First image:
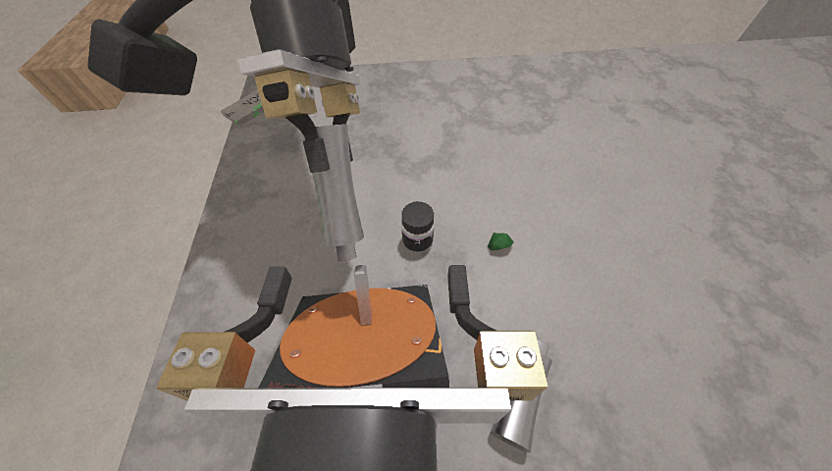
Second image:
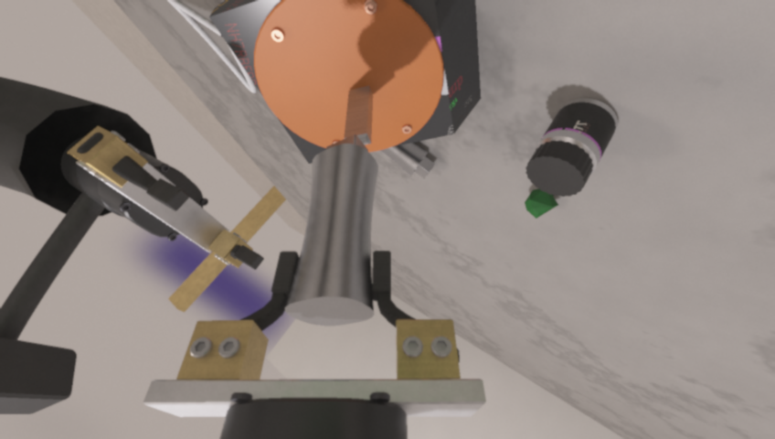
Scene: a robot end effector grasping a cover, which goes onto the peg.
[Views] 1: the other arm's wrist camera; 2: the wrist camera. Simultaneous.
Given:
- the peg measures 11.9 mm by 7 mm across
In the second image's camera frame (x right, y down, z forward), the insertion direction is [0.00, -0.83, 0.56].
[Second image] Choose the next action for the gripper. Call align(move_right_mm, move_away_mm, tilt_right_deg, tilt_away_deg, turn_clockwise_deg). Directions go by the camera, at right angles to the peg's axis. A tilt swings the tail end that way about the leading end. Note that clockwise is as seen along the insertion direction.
align(4.5, 5.8, 0, 1, 13)
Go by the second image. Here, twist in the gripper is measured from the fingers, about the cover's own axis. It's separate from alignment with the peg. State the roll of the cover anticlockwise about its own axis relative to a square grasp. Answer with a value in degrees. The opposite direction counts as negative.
28
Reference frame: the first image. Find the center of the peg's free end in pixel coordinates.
(359, 268)
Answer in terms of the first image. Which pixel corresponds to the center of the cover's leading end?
(346, 255)
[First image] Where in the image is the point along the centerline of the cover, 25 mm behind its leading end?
(339, 217)
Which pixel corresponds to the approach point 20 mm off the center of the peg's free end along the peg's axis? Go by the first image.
(355, 239)
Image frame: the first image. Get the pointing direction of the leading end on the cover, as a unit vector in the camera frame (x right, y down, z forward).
[0.08, 0.94, 0.34]
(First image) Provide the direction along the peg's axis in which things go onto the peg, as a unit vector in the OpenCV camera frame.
[0.06, 0.94, 0.34]
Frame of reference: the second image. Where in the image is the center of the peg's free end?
(357, 142)
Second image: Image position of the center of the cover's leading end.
(347, 148)
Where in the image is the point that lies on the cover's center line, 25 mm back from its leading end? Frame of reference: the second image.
(343, 190)
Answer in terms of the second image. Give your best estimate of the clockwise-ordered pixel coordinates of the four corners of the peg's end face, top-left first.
(346, 141), (365, 137), (368, 144), (350, 147)
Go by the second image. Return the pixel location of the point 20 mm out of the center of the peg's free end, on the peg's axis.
(355, 173)
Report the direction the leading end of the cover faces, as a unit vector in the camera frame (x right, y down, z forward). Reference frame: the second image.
[0.01, -0.82, 0.57]
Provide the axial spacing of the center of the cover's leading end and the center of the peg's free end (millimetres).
11
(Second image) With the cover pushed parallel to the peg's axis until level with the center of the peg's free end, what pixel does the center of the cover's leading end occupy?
(348, 132)
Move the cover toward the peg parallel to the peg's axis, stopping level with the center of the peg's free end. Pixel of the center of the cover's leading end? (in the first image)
(348, 270)
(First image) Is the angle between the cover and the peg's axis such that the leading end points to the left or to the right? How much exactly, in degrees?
1 degree right
